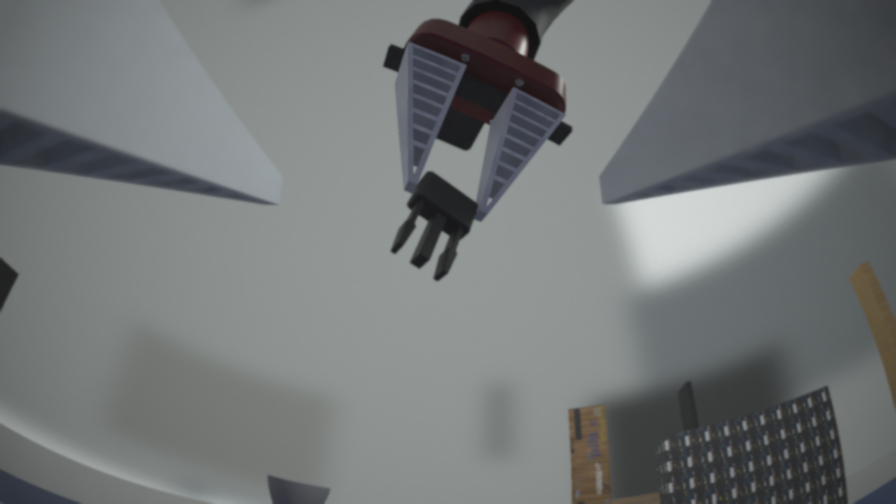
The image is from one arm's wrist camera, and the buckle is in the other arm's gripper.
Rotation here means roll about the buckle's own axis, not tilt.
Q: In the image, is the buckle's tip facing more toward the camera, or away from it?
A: toward

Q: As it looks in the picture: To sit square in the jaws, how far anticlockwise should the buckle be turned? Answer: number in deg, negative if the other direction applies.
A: 11

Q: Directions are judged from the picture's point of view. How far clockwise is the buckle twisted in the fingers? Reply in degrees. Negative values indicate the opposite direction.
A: 11

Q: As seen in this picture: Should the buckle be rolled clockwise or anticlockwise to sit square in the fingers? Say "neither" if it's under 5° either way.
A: anticlockwise
